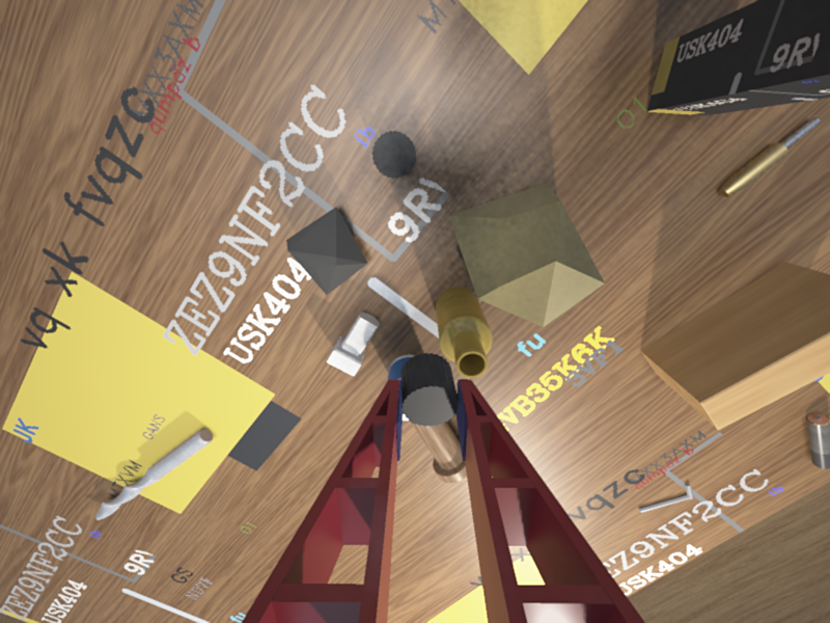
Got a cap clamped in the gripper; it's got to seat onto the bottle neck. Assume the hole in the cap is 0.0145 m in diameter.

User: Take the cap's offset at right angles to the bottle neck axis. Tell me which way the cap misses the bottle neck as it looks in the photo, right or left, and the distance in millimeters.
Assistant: Left, 19.3 millimeters
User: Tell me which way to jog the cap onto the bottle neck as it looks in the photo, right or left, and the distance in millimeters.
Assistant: Right, 19.3 millimeters
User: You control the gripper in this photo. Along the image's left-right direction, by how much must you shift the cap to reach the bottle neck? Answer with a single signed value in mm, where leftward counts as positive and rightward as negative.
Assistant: -19.3 mm
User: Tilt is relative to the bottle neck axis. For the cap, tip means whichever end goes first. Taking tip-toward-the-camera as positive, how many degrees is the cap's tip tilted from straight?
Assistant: 10 degrees
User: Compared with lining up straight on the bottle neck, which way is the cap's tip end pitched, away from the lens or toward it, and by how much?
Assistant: Toward the lens, 10°
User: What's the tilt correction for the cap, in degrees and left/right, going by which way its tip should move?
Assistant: 3° right
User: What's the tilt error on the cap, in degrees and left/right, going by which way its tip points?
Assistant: 3° left
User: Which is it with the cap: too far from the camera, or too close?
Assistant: Too close to the camera, 7.2 mm.
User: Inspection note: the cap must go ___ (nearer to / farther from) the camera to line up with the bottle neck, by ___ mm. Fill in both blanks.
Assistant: Farther from, 7.2 mm
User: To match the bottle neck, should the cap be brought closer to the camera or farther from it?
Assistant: Farther
